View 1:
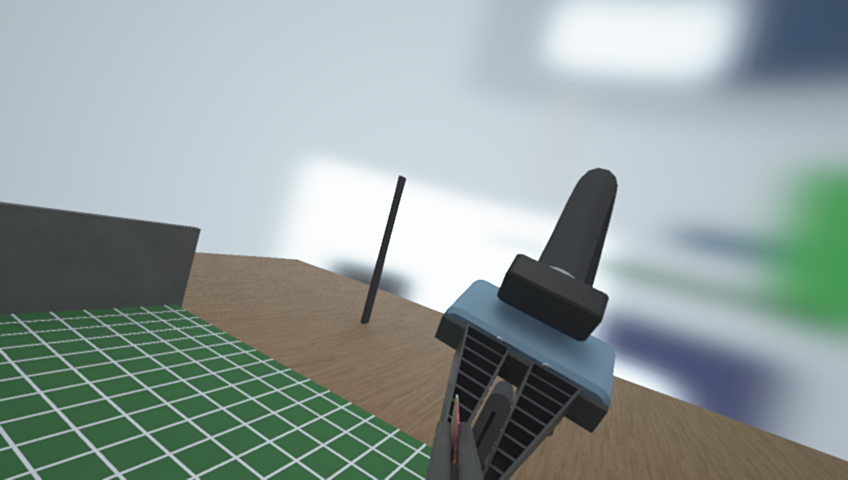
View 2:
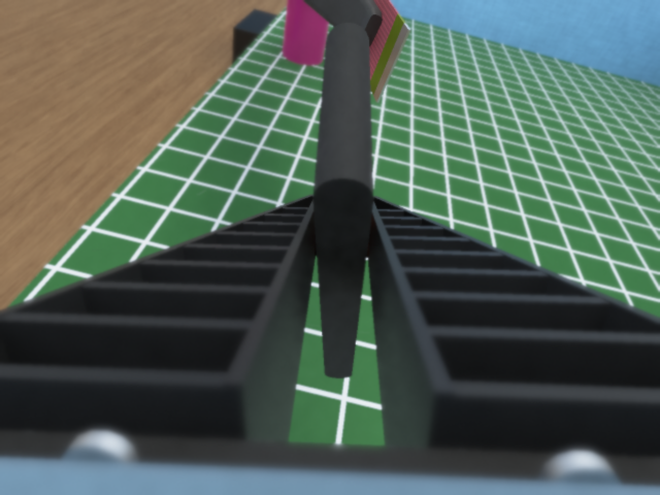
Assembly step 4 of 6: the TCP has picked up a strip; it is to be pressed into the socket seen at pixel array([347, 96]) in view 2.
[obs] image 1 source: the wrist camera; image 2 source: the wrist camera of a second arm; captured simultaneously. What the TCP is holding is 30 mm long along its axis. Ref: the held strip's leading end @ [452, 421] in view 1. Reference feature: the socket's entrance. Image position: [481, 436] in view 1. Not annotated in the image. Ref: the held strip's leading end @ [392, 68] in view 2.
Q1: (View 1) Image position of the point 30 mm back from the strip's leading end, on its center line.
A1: [453, 456]
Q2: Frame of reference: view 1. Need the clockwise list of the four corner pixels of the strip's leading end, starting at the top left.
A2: [456, 395], [457, 395], [449, 448], [447, 448]
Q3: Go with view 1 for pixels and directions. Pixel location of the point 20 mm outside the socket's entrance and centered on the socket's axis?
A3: [476, 449]
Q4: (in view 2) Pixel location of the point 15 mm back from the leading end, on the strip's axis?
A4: [378, 44]
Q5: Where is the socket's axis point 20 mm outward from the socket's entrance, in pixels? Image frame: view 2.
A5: [348, 56]
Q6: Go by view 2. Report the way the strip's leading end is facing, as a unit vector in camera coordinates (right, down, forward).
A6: [0.20, 0.78, -0.60]
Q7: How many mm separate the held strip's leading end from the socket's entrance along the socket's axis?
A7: 11.7 mm
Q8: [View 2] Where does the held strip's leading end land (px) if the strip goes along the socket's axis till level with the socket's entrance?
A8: [394, 93]
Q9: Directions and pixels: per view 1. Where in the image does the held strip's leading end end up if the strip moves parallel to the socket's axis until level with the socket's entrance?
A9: [457, 416]
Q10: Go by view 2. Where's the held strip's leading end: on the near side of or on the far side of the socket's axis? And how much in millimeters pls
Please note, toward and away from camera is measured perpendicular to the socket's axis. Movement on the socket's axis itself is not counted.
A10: near side, 0.1 mm
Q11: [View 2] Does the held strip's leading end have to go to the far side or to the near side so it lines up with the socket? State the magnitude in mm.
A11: far side, 0.1 mm
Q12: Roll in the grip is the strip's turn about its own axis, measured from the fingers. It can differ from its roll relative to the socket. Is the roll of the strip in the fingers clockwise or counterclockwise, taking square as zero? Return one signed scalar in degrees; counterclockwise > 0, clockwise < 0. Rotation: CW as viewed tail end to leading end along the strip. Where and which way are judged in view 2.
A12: -9
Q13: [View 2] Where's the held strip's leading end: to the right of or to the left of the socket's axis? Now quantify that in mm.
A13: right, 13.2 mm
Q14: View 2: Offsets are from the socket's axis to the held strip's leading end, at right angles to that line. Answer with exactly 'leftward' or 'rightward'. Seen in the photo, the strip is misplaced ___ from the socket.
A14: rightward
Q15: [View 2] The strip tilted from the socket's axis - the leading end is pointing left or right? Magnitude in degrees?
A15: right, 14°
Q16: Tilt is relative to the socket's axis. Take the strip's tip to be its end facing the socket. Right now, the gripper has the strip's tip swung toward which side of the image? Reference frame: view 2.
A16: Right
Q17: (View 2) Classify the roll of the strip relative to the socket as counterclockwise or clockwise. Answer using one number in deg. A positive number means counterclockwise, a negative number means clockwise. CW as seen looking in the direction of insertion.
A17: 19
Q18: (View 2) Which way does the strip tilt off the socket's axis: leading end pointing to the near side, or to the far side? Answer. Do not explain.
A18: near side
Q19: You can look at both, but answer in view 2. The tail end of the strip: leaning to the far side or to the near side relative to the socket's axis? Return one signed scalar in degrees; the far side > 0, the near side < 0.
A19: 2
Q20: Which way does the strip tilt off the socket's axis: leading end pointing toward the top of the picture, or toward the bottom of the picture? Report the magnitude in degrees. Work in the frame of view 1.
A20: up, 10°
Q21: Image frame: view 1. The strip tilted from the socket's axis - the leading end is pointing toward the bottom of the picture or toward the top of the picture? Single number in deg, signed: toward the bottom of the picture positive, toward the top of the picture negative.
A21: -10
